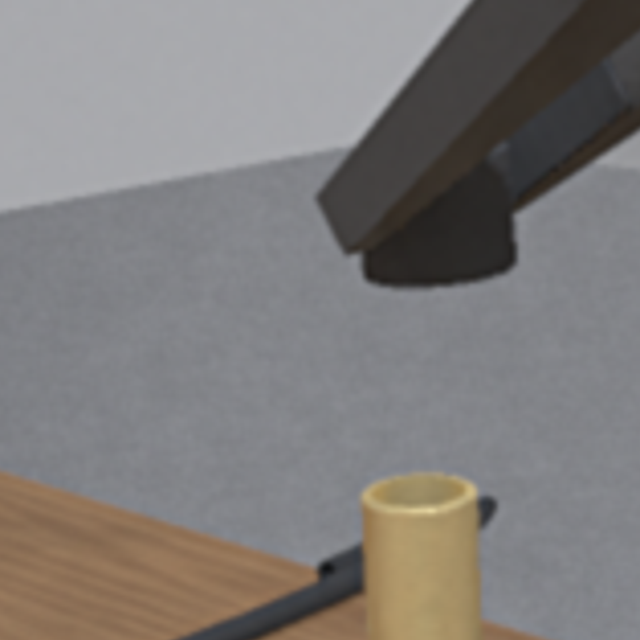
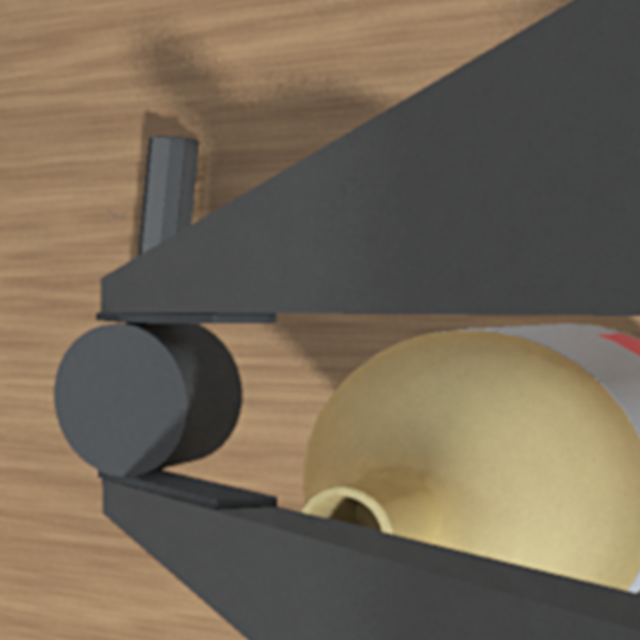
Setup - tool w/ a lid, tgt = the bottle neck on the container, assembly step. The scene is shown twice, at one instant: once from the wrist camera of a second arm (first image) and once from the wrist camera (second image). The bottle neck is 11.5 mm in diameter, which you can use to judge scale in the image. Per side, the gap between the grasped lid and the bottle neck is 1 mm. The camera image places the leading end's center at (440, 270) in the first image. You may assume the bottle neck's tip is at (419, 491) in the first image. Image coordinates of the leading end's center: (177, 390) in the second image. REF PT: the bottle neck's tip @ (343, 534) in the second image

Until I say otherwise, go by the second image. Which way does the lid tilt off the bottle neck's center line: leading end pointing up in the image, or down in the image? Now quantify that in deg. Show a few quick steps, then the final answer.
Leading end at (177, 390)
10 mm back along its center line: (131, 397)
If it were straight, that would be at (135, 394)
The difference has a component of 1.9 px down in the image
At about 9.06 px/mm, that's 1.9 / 9.06 = 0.2 mm
Its tail end leans asin(0.2 / 10) = 1° that way, so its leading end points up in the image
Answer: 1° up
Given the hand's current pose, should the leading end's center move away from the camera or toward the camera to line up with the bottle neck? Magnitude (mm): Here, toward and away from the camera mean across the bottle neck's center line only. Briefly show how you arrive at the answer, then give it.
The second image: leading end at (177, 390), bottle neck at (343, 534)
The first image: leading end at (440, 270), bottle neck at (419, 491)
Let g be the gap along the axis, d the offset away from the second image's camera, and s the offset downward in the second image
s ≈ -20.5 mm
In the second image it looks 10.7 mm out along the axis: 0.37 g + 0.92 d + 0.14 s = 10.7
In the first image it looks 23.6 mm out along the axis: 0.95 g + 0.16 d - 0.29 s = 23.6
Solving: g = 17.3 mm, d = 7.8 mm
Answer: 7.8 mm toward
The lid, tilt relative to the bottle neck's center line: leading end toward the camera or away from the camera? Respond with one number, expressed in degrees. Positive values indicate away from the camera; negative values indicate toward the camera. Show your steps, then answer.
Leading end at (177, 390)
10 mm back along its center line: (131, 397)
If it were straight, that would be at (135, 394)
The difference has a component of 4.8 px away from the camera
At about 8.09 px/mm, that's 4.8 / 8.09 = 0.6 mm
Its tail end leans asin(0.6 / 10) = 3° that way, so its leading end points toward the camera
Answer: -3
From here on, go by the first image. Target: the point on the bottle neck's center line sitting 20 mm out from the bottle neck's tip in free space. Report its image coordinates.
(410, 296)
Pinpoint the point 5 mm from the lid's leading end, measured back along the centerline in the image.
(436, 225)
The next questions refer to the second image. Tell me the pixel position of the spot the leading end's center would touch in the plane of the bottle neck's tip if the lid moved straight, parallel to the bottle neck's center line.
(240, 383)
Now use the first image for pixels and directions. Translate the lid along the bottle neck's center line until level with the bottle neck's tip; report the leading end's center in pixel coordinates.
(446, 426)
